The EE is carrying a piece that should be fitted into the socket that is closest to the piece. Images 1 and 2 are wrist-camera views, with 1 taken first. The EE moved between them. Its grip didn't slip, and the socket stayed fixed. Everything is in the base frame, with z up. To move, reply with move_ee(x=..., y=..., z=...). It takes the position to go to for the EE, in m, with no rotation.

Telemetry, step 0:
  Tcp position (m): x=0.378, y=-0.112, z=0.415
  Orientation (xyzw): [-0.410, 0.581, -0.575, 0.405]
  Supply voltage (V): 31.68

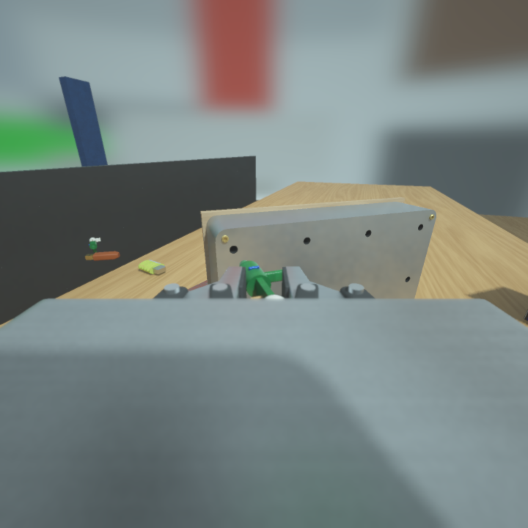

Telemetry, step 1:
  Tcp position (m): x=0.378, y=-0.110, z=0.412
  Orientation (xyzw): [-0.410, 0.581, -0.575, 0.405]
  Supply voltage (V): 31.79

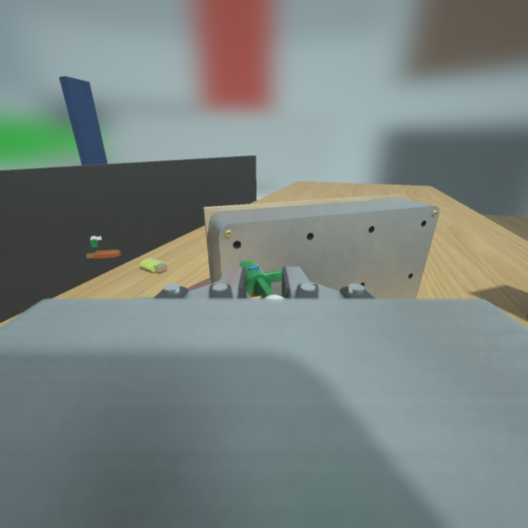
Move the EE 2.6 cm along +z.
move_ee(x=0.378, y=-0.110, z=0.438)
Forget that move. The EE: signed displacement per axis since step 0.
x=0.000, y=0.002, z=-0.003
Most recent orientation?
[-0.410, 0.581, -0.575, 0.405]
